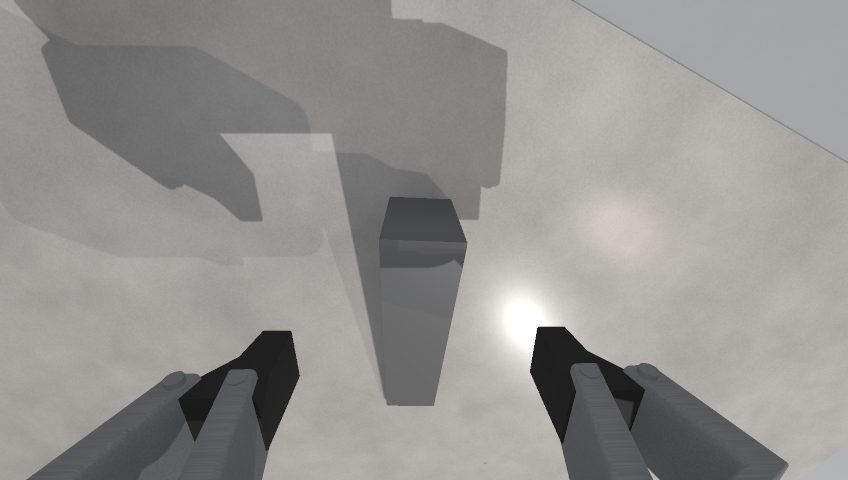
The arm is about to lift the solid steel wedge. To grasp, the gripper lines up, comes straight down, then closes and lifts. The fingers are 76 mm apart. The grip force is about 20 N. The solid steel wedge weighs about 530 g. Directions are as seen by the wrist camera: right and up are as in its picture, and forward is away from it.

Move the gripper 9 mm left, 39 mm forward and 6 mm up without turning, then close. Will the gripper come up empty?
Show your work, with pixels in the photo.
Open fingertips: [310, 310] and [484, 308]
Their height above the table: 8 mm
Way in: clear.
The fingers overlap it by 22 mm from their tips.
Width at the pads: 25 mm
Once gripped, the pads press on it head-on.
Weight: about 530 g
Center of mass: [416, 302], 8 mm horizontally from the middle of where it's gripped
The pads can hold that.
Answer: No

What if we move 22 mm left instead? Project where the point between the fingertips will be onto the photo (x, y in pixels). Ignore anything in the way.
[347, 352]
